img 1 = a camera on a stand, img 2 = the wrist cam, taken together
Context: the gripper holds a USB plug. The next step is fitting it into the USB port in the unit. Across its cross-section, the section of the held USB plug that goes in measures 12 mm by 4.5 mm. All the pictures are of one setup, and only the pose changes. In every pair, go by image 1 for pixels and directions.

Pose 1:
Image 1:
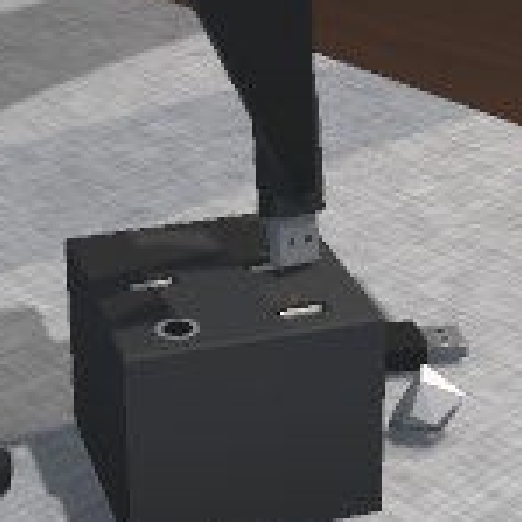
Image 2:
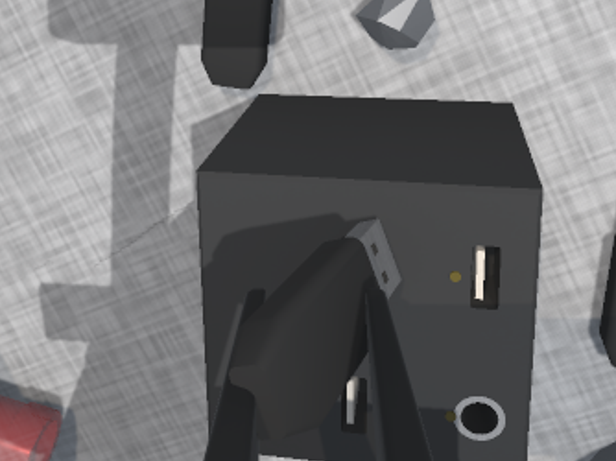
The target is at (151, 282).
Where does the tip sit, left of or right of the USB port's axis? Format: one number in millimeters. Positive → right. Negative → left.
34.1

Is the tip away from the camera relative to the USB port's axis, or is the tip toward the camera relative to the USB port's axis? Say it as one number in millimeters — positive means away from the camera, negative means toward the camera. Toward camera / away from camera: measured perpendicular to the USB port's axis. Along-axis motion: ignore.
4.7
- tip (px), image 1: (295, 263)
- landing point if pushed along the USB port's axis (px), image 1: (295, 270)
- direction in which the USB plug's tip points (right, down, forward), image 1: [0.06, 0.99, 0.15]

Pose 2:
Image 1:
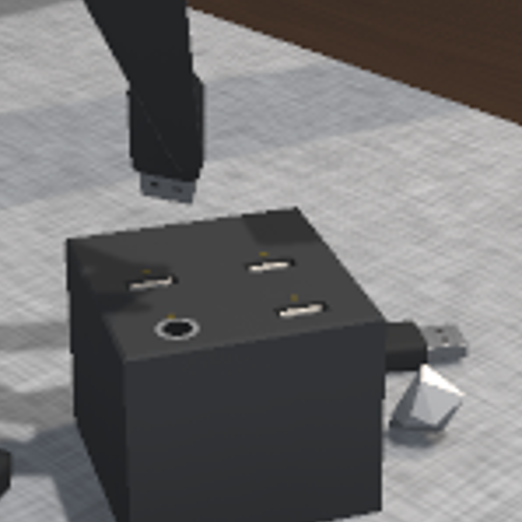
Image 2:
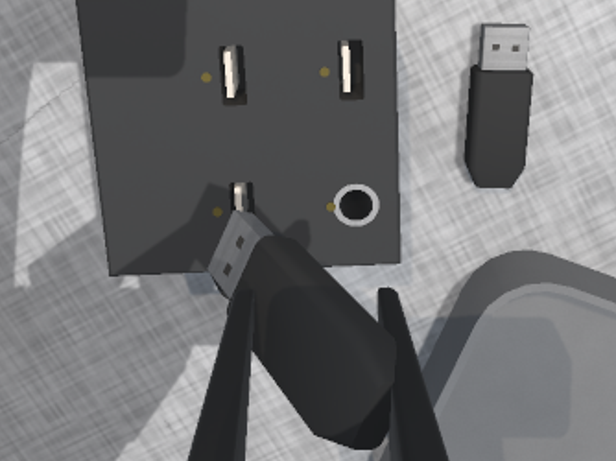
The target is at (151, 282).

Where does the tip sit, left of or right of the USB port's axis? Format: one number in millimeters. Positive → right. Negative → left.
4.7

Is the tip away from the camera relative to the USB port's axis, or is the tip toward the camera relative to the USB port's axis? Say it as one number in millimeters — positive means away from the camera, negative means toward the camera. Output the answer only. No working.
1.1
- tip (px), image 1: (168, 192)
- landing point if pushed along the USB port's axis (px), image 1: (171, 279)
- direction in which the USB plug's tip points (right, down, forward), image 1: [-0.07, 0.56, 0.83]

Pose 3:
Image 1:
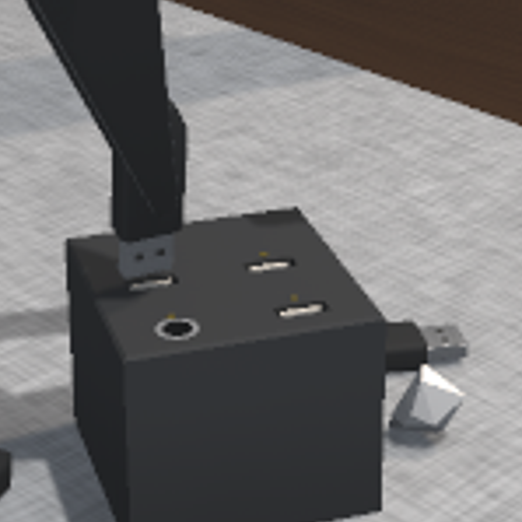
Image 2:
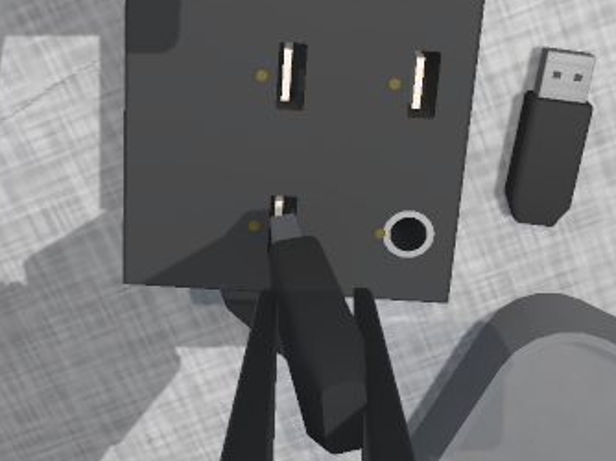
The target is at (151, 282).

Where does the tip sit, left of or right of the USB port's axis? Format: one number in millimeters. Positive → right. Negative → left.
-1.3

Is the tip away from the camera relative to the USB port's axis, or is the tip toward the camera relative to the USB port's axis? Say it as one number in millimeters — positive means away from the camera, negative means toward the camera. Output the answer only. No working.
-1.0
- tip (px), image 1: (145, 268)
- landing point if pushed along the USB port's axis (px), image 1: (145, 284)
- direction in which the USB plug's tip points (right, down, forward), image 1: [-0.09, 0.82, 0.57]

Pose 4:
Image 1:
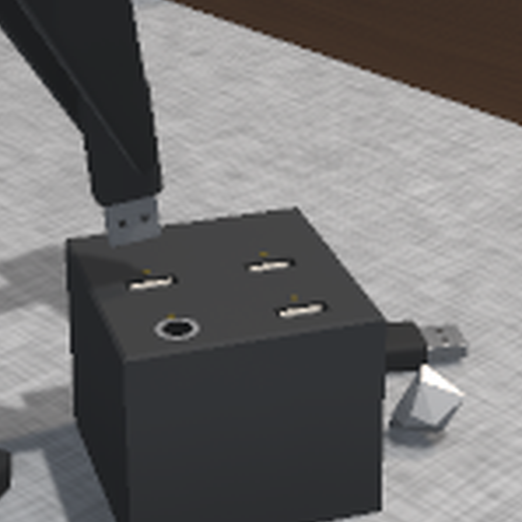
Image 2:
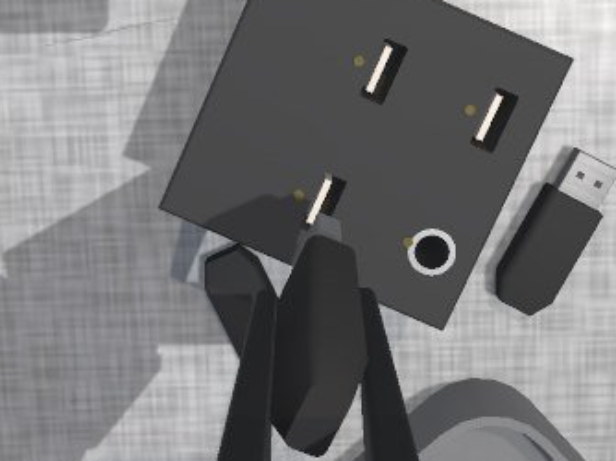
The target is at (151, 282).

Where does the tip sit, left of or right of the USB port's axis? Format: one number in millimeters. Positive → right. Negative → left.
-3.5

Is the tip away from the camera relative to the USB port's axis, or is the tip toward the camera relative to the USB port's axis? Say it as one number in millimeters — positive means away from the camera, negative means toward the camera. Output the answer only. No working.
-0.9
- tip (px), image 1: (134, 237)
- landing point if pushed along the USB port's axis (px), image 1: (136, 284)
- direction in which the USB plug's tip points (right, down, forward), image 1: [0.07, 0.86, 0.50]

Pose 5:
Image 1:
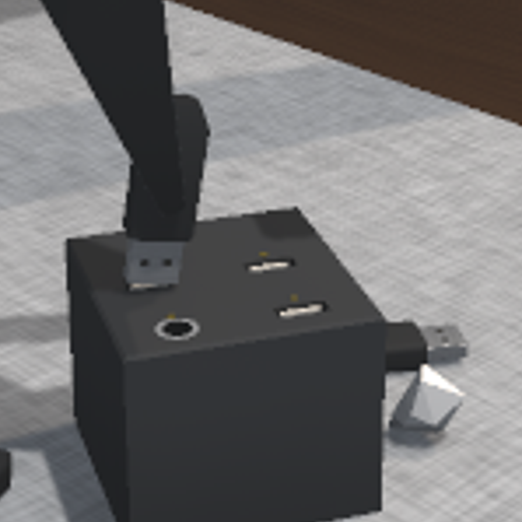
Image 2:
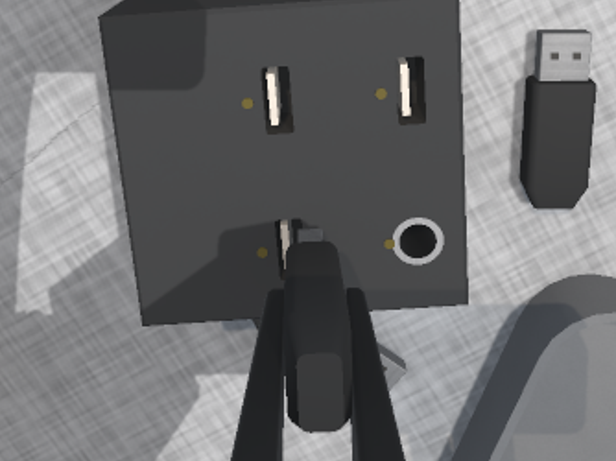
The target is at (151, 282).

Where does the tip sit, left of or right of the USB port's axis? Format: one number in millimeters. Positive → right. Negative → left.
-0.1

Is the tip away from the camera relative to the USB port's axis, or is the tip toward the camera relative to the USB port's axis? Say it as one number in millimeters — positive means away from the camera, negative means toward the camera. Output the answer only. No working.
-3.9
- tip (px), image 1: (150, 279)
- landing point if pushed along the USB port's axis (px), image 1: (151, 289)
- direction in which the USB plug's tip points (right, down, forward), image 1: [-0.17, 0.91, 0.38]

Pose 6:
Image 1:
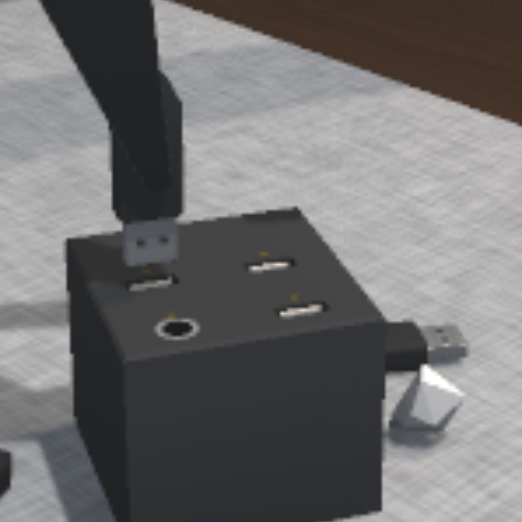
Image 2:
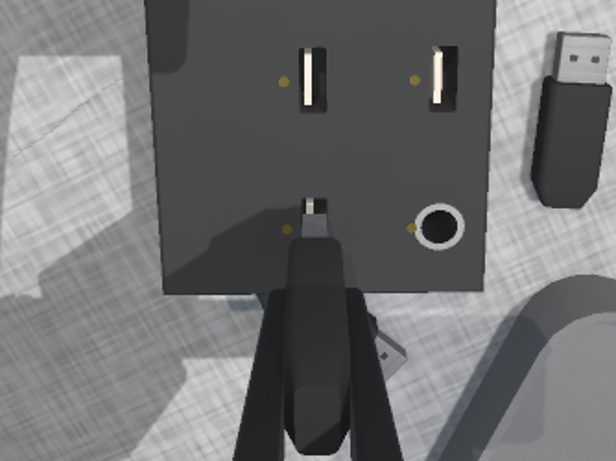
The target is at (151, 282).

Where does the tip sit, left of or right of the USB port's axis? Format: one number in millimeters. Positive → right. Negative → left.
0.0

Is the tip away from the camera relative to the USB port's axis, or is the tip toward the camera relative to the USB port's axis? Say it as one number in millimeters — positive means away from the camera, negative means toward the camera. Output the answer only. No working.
0.0
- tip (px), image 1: (150, 259)
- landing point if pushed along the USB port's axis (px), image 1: (151, 282)
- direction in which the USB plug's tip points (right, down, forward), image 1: [-0.01, 0.91, 0.41]
